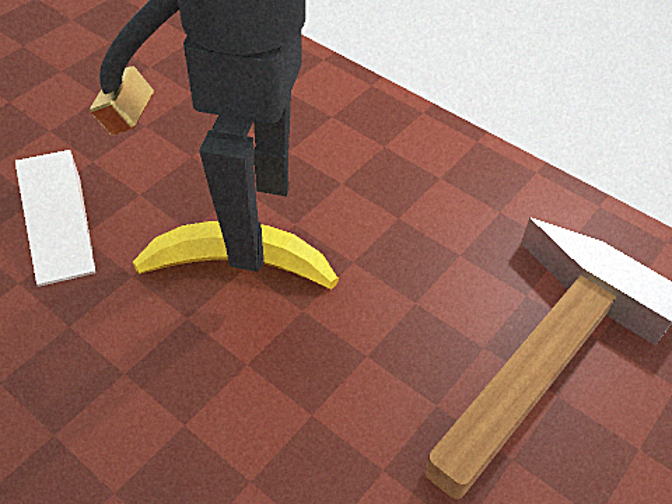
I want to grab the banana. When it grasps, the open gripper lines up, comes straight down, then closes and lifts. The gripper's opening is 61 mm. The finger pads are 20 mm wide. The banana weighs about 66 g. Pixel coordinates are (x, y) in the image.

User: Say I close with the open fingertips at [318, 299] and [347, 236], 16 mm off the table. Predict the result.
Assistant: It slips out of the fingers as they lift.
